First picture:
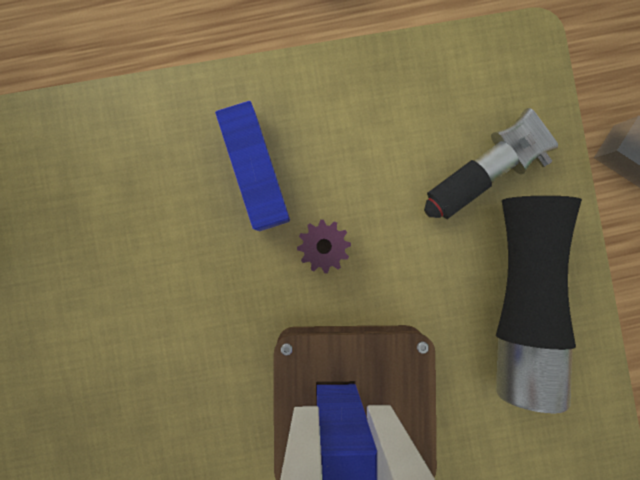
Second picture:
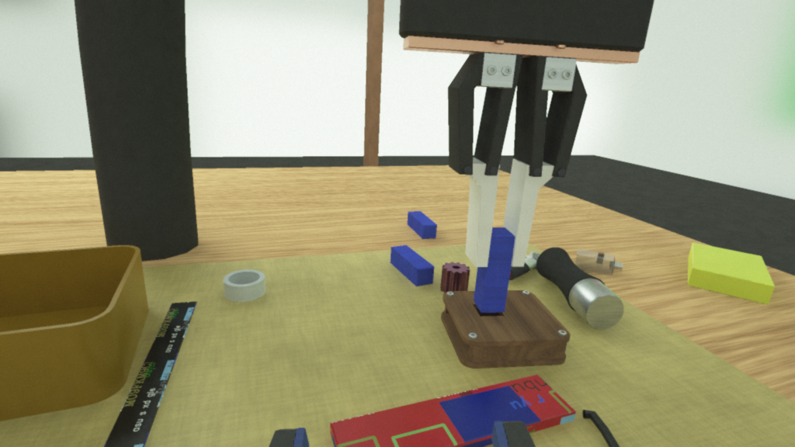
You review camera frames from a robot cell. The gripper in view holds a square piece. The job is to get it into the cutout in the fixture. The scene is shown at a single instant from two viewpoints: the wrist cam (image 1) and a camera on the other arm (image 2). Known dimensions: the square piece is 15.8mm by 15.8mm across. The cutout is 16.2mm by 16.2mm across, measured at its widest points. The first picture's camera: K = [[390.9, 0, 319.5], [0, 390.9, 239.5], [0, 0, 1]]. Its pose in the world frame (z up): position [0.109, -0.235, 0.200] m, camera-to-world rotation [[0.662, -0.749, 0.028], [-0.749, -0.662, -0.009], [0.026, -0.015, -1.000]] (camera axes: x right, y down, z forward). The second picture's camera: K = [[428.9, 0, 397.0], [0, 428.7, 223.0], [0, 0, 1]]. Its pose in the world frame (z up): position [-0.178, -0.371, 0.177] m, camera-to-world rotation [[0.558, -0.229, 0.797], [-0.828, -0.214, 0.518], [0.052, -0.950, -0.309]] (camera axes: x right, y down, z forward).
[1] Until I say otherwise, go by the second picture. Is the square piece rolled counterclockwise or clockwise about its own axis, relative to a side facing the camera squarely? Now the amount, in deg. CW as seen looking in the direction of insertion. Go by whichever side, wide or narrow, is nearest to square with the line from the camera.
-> Counterclockwise, 23 degrees

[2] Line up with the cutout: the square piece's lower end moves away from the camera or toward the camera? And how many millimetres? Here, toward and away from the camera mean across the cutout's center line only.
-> Away, 0.2 mm

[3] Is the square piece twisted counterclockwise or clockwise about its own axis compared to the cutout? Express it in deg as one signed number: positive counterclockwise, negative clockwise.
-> 0

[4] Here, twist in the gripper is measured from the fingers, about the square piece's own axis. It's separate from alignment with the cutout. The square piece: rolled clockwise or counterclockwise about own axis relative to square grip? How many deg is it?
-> 0 degrees
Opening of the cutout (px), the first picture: (335, 401)
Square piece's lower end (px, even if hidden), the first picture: (336, 403)
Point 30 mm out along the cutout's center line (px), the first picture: (341, 436)
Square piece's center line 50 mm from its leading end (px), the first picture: (348, 475)
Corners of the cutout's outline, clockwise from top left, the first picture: (316, 381), (355, 381), (355, 420), (316, 421)
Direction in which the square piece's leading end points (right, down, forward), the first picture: [-0.03, 0.02, 1.00]
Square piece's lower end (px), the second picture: (488, 307)
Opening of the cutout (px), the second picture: (488, 309)
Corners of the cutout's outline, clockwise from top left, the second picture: (472, 304), (495, 303), (504, 315), (480, 316)
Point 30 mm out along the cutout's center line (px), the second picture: (493, 268)
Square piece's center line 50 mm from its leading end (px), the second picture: (497, 235)
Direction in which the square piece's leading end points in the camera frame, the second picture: [-0.05, 0.95, 0.31]
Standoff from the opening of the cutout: 2.1 mm
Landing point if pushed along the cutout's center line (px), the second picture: (488, 309)
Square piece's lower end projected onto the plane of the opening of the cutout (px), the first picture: (335, 401)
